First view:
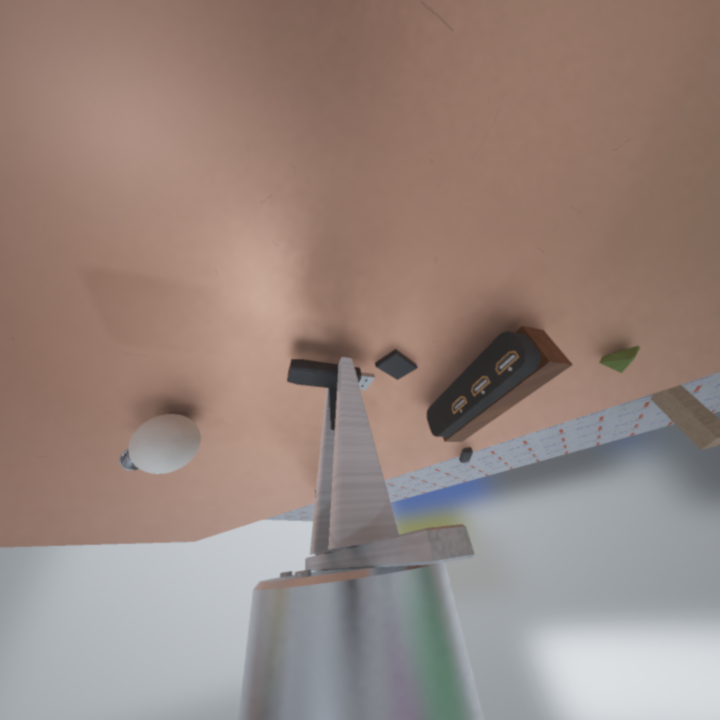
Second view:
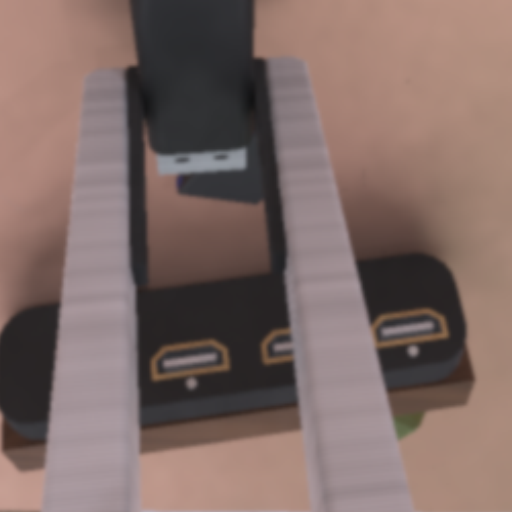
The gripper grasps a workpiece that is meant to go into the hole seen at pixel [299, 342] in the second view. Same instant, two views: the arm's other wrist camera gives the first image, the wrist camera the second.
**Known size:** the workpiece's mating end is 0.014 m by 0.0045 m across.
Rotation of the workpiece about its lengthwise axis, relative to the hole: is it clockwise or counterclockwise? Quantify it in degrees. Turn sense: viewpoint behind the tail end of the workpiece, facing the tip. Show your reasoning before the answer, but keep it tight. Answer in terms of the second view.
Across its tip, its midline runs from [158, 163] to [244, 157]
Matched to the hole, that would run from [158, 164] to [244, 156]
So it's rolled about 1° clockwise
Final answer: Clockwise, 1°
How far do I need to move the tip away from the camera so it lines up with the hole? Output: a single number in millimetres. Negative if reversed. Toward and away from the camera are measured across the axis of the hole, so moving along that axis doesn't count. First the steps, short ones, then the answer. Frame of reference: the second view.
The second view: tip at [201, 160], hole at [299, 342]
The first view: tip at [370, 381], hole at [479, 385]
Let g be the gap along the axis, d the offset away from the second view's camera, and s the offset to the right in the second view
s ≈ -13.9 mm
In the second view it looks 29.4 mm out along the axis: 0.35 g + 0.93 d + 0.08 s = 29.4
In the first view it looks 61.1 mm out along the axis: 0.73 g + 0.42 d - 0.54 s = 61.1
Solving: g = 69.6 mm, d = 6.6 mm
Final answer: -6.6
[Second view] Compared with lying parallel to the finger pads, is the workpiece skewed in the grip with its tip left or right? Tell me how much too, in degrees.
0°
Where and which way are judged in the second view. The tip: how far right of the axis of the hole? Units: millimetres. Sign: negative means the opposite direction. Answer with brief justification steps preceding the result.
Tip at [201, 160], hole at [299, 342]
Gap along the axis ≈ 69.8 mm
Pushed straight in, it lands at [232, 321]
Its miss has a component of 64.0 px left
Scale that way ≈ 4.61 px/mm
Offset = 64.0 / 4.61 = 13.9 mm
Final answer: -13.9
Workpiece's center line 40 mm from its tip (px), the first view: [305, 372]
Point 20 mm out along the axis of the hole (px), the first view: [453, 383]
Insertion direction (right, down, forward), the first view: [0.95, 0.09, 0.31]
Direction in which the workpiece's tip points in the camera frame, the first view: [0.93, 0.14, 0.35]
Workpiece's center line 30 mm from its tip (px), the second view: [195, 49]
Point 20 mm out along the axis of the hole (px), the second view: [297, 306]
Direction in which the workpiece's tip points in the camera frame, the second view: [-0.04, 0.61, 0.79]
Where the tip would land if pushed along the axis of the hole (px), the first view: [463, 388]
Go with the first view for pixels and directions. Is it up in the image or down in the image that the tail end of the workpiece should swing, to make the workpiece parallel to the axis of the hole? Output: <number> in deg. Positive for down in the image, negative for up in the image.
3
